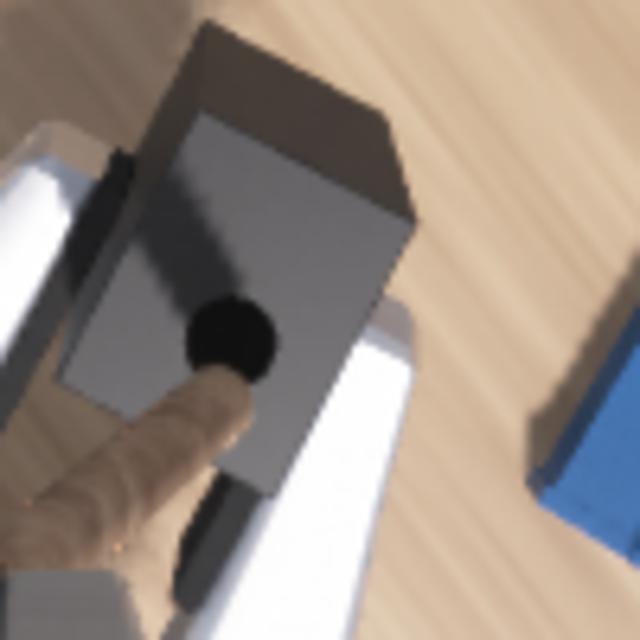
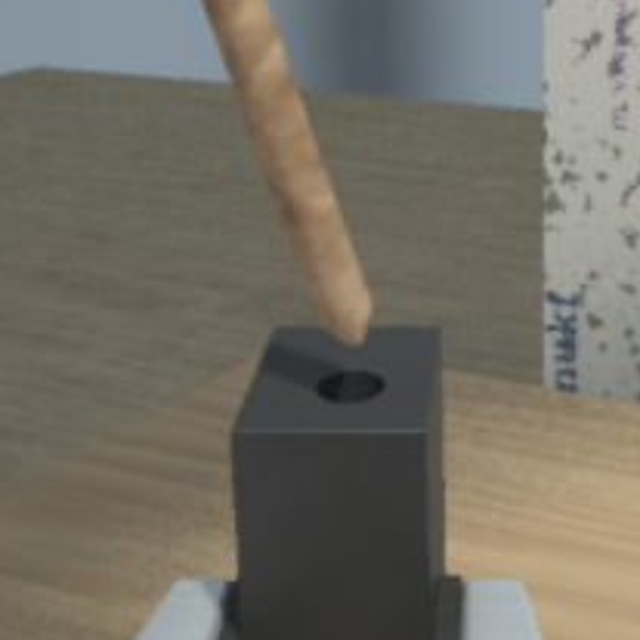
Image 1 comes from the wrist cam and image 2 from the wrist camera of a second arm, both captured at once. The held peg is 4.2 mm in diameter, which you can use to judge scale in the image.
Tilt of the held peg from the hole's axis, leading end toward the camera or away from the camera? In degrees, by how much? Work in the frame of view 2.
3 degrees away
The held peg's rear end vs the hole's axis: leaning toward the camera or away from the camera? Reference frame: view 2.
toward
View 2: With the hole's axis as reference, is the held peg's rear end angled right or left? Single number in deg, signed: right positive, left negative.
-16
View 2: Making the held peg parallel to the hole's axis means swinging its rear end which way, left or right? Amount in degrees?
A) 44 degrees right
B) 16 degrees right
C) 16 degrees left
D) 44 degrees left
B
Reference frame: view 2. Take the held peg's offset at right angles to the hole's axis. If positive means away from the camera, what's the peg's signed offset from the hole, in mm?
-2 mm
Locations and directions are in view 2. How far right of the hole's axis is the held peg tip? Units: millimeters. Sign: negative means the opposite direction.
0
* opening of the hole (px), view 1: (230, 343)
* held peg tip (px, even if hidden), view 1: (229, 393)
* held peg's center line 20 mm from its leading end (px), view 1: (118, 487)
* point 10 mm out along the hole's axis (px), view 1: (230, 391)
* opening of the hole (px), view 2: (350, 386)
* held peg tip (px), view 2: (355, 340)
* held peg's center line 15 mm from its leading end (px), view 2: (293, 167)
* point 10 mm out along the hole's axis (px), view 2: (346, 267)
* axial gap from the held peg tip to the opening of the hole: 5 mm
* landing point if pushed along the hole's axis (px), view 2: (357, 395)
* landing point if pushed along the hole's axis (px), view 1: (229, 371)
